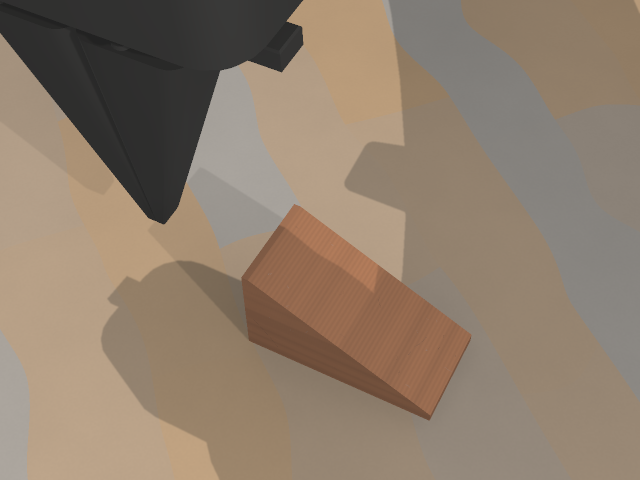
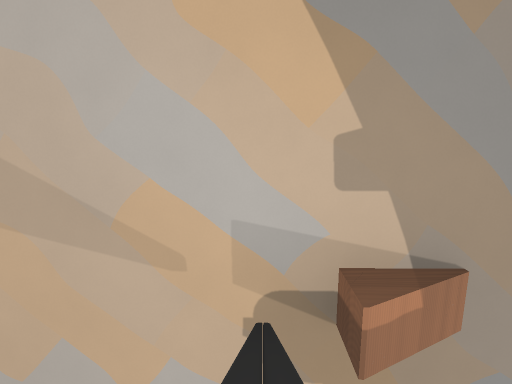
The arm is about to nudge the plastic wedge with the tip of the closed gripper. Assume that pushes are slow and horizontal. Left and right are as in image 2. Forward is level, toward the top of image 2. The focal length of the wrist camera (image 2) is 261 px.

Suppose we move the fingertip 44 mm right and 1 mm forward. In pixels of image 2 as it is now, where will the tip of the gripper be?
(375, 329)

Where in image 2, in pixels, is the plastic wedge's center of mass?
(392, 311)

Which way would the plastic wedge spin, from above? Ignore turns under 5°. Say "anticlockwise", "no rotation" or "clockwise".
no rotation
